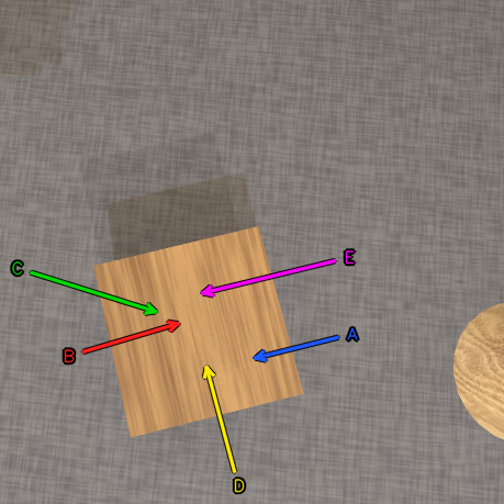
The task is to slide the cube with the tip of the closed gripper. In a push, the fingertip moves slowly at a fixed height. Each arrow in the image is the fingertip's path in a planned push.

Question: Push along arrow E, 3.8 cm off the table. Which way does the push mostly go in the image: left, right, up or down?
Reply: left

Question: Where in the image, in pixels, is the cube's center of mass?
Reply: (197, 333)

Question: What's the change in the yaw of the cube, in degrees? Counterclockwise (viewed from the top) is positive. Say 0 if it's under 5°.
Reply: 21
